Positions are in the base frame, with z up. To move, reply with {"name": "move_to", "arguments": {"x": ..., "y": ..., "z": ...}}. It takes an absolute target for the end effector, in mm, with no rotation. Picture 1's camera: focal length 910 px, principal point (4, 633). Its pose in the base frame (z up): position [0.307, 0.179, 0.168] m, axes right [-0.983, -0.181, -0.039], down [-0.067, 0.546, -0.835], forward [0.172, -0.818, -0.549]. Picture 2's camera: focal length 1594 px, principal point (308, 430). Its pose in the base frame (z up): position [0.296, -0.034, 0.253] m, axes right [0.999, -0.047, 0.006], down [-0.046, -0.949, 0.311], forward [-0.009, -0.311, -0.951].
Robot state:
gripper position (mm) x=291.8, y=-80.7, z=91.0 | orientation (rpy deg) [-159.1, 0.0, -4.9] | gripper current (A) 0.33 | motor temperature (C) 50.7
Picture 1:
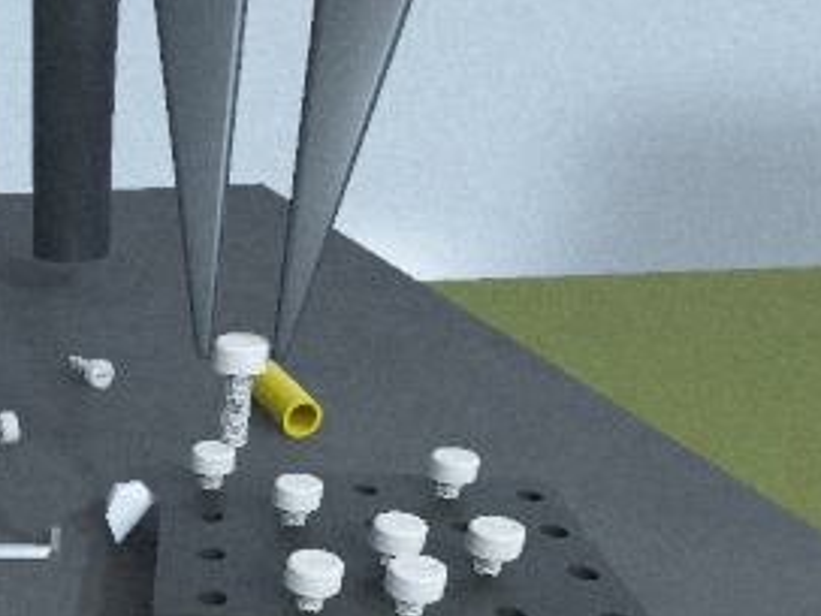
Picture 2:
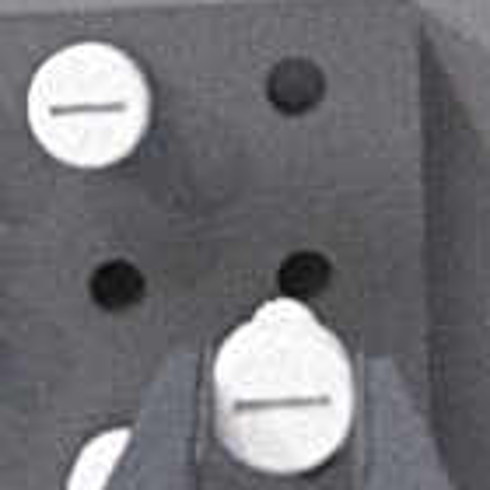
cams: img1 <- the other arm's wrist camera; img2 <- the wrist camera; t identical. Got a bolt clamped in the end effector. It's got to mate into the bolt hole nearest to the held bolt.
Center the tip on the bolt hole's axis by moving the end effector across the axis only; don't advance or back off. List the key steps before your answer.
Now at x=291.8, y=-80.7, z=91.0
Move by x=2.6, y=-2.0, z=0.0
x: 291.8 + 2.6 = 294.4
y: -80.7 - 2.0 = -82.7
z: 91.0 + 0.0 = 91.0
Answer: {"name": "move_to", "arguments": {"x": 294.4, "y": -82.7, "z": 91.0}}
